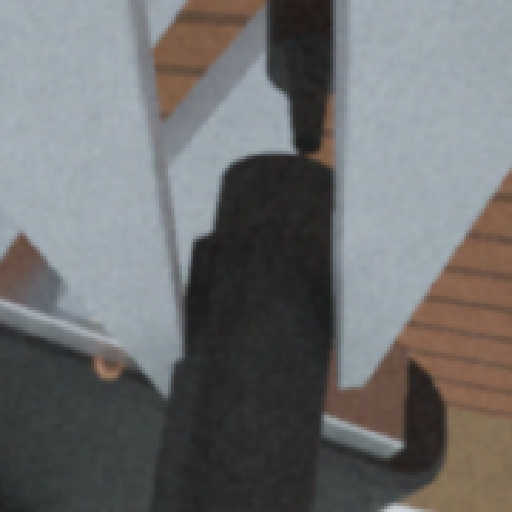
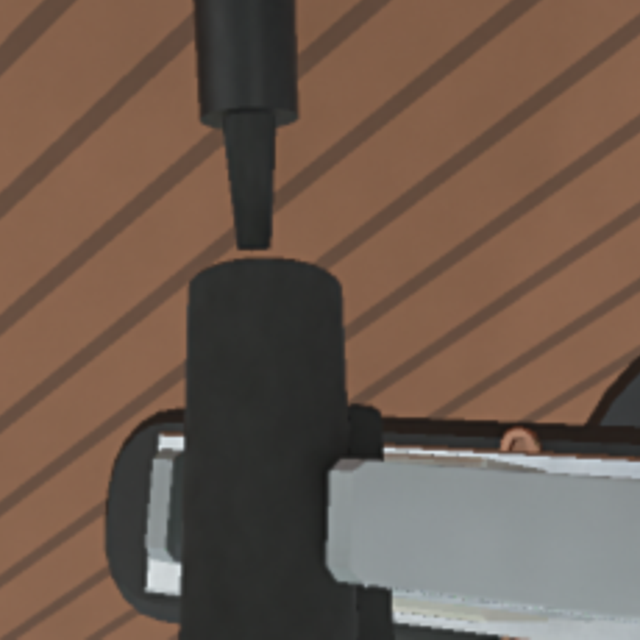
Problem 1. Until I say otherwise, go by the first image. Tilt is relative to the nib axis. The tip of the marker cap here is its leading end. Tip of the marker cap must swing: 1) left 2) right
1
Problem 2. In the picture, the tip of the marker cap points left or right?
right
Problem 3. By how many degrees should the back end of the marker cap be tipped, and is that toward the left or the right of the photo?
5°, toward the right.
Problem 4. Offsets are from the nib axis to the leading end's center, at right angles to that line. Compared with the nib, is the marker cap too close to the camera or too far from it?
Too far
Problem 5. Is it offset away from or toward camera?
Away
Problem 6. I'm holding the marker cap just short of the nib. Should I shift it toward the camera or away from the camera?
I should shift it toward the camera.
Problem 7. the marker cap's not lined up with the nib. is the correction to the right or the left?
to the right
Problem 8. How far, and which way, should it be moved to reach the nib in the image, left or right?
1.9 mm right
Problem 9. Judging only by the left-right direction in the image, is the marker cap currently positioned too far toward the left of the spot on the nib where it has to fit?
Yes
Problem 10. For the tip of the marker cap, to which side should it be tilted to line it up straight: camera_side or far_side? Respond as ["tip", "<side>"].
["tip", "far_side"]
